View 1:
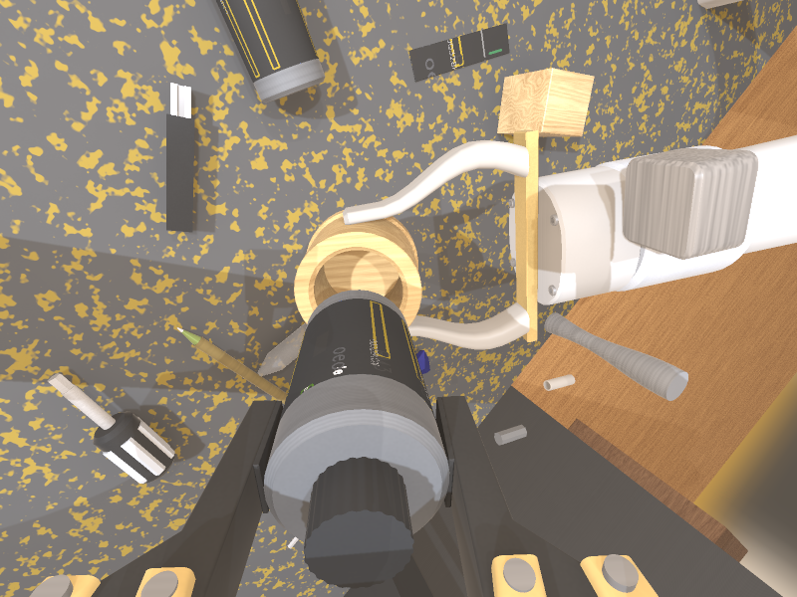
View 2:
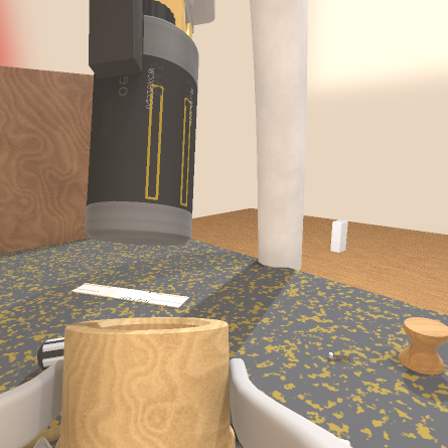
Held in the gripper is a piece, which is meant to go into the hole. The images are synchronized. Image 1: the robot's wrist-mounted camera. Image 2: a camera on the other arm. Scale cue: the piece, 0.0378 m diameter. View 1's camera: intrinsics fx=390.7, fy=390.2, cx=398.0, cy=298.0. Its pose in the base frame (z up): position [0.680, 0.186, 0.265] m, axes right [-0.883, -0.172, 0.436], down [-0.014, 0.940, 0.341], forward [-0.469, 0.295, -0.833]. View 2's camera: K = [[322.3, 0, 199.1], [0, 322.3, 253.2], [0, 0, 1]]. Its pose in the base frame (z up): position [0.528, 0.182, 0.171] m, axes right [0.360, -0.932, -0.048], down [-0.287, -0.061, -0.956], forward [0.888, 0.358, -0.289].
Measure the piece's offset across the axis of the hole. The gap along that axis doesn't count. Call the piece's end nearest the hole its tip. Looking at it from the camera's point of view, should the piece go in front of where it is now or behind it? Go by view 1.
front
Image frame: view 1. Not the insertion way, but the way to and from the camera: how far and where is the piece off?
3.7 mm too far from the camera
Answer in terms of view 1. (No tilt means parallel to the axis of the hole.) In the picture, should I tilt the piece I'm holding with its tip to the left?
No
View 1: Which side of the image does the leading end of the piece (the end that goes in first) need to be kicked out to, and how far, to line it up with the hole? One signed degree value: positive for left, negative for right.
-3°
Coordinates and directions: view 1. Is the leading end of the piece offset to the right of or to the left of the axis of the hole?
Right
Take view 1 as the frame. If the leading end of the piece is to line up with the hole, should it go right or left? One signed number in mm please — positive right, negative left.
-1.7
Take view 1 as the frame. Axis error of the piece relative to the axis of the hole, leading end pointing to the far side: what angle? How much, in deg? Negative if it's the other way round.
4
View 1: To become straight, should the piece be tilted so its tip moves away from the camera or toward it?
It should be tilted so its tip moves toward the camera.
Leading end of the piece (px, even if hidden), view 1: (357, 335)
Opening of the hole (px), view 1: (358, 294)
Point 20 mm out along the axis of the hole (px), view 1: (355, 315)
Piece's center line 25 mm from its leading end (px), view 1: (357, 371)
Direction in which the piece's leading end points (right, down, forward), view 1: [-0.10, -0.35, 0.93]
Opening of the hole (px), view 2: (149, 323)
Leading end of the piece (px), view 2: (139, 241)
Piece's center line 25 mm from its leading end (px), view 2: (142, 174)
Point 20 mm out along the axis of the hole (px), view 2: (150, 266)
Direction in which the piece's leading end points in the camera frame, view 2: [-0.04, 1.00, -0.05]
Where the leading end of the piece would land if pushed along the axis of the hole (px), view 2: (137, 323)
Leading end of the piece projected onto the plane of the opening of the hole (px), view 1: (361, 302)
